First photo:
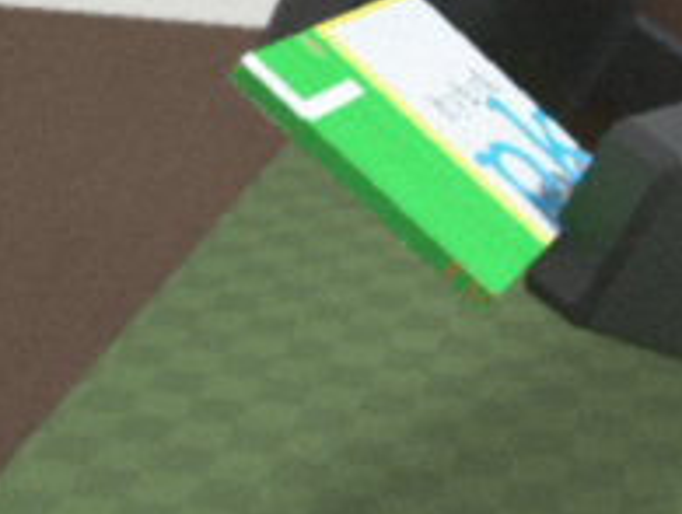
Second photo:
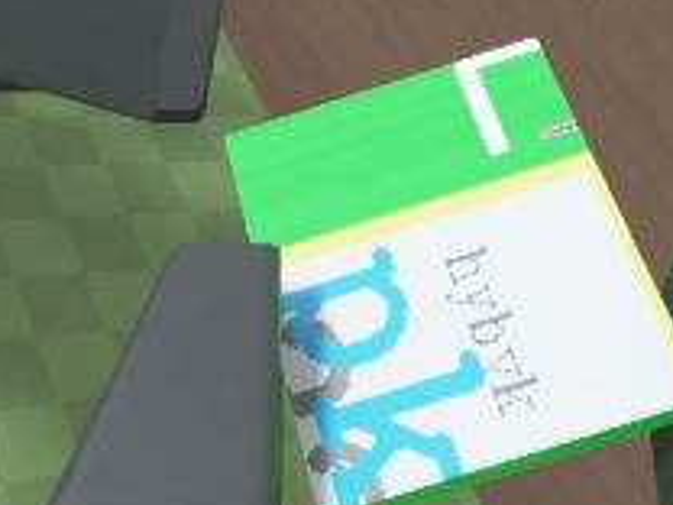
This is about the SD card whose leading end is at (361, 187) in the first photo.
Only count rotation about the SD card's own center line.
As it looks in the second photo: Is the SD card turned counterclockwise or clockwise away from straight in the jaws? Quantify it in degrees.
13° counterclockwise
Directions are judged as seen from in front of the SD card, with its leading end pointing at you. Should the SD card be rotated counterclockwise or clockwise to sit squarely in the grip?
Counterclockwise
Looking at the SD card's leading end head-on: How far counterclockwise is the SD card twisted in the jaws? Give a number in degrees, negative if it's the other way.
-13
